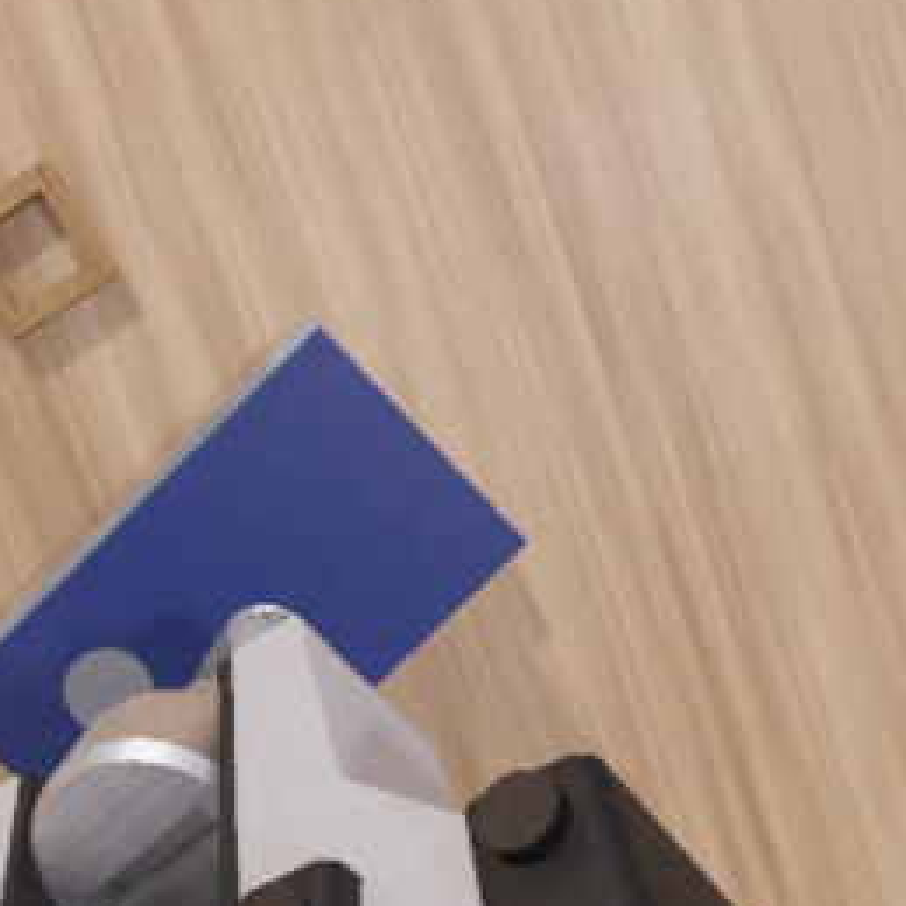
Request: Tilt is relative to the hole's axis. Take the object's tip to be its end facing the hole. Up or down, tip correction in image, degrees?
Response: Down 11°

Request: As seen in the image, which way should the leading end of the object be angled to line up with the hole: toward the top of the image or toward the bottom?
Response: bottom

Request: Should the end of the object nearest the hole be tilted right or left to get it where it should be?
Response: left

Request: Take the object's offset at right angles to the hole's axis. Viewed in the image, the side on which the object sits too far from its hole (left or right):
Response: Right

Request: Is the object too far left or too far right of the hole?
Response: right

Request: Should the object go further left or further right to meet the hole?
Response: left

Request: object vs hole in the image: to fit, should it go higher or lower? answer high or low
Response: low

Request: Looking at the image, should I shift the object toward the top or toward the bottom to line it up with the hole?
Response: Shift it toward the bottom of the image.
